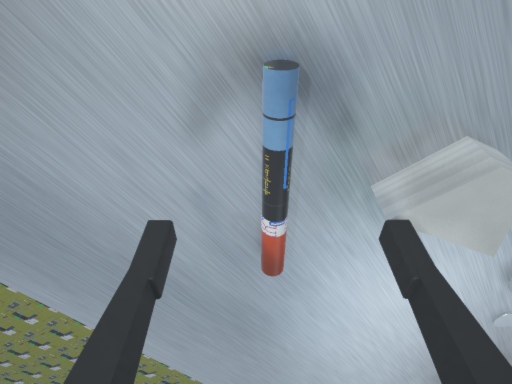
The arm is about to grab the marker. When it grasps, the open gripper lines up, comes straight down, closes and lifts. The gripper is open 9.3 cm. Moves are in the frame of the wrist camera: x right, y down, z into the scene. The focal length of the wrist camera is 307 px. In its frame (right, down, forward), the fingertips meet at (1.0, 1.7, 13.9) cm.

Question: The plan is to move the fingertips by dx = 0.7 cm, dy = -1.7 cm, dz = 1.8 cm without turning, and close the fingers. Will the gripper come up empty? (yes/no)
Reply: yes

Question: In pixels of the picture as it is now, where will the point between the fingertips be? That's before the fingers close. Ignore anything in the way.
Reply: (288, 192)

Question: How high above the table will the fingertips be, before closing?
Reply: 2.5 cm
